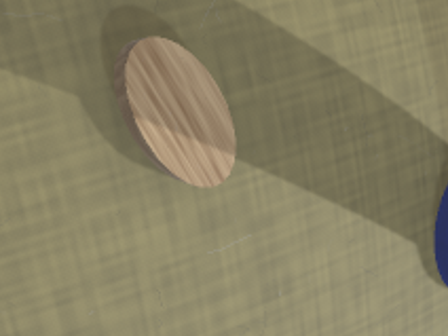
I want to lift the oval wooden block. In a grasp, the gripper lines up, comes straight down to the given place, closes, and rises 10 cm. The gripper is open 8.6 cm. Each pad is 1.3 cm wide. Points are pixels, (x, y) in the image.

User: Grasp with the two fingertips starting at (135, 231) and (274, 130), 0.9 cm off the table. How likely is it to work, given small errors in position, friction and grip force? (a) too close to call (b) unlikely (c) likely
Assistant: a
